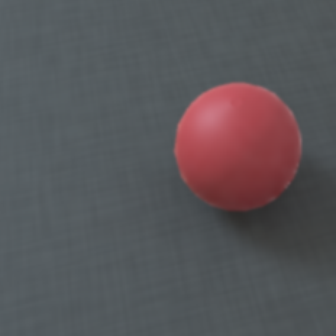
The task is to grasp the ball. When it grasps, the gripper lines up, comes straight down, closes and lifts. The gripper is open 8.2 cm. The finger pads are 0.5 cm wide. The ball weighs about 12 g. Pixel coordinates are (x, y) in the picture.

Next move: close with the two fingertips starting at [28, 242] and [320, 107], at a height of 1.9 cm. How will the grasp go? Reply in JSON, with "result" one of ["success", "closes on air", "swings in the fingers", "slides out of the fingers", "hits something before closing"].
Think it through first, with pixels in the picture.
Way in: clear.
The fingers overlap it by 1.4 cm from their tips.
Width at the pads: 3.2 cm
Once gripped, the pads press on it about 10° from head-on.
Weight: about 12 g
Center of mass: [238, 146], 0.2 cm horizontally from the middle of where it's gripped
The pads can hold that.
Answer: {"result": "success"}
